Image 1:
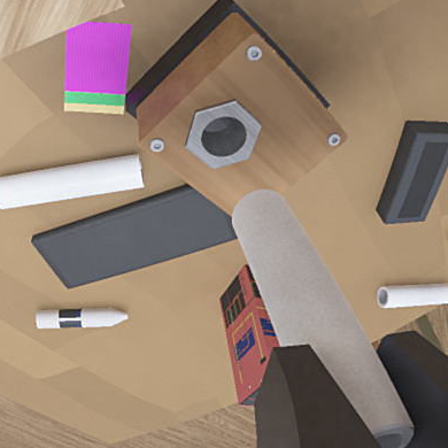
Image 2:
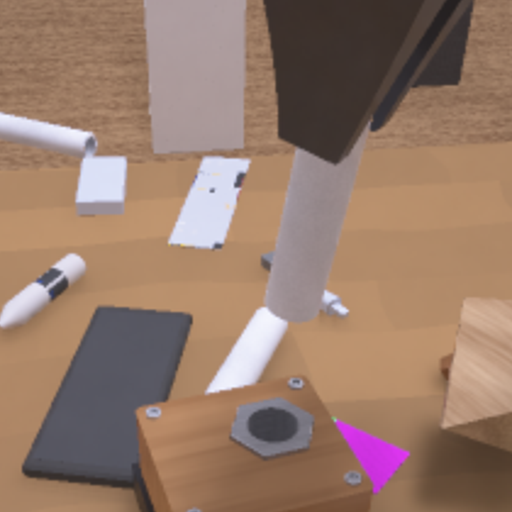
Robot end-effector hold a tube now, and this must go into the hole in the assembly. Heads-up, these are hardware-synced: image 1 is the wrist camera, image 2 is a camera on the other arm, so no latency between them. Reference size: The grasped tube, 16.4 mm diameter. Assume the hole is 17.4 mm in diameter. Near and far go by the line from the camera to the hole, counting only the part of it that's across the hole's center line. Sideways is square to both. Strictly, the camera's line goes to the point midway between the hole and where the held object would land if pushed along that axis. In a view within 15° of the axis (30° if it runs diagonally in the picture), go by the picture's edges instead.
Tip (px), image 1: [260, 215]
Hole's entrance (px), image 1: [224, 137]
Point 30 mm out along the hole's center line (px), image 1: [242, 185]
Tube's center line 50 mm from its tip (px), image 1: [326, 349]
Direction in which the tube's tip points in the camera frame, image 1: [-0.01, -0.48, 0.88]
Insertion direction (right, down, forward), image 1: [0.00, -0.62, 0.79]
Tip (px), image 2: [292, 304]
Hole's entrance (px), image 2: [272, 424]
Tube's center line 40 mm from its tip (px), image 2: [321, 184]
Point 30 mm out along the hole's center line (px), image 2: [276, 352]
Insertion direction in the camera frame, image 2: [0.00, 0.75, 0.66]
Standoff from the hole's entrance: 49.3 mm
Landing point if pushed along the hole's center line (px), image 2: [284, 429]
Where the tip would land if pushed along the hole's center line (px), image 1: [225, 127]
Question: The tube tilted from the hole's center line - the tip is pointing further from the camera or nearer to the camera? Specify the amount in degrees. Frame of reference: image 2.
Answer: Further, 4.7 deg
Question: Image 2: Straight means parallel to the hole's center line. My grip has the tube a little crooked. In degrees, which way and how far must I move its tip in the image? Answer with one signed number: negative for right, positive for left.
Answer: -7.9°
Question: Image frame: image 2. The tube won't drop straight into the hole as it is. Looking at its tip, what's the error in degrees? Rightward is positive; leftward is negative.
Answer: -7.9°
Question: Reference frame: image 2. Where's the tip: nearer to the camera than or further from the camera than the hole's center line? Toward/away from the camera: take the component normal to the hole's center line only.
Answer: Nearer
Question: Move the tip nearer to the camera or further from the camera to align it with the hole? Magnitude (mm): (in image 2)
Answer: Further, 1.9 mm
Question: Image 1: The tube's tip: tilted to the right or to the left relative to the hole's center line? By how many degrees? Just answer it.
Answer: Left, 4.5 deg
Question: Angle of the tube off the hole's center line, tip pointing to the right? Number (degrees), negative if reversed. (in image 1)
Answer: -4.5
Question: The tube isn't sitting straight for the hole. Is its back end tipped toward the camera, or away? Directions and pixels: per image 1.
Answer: Toward
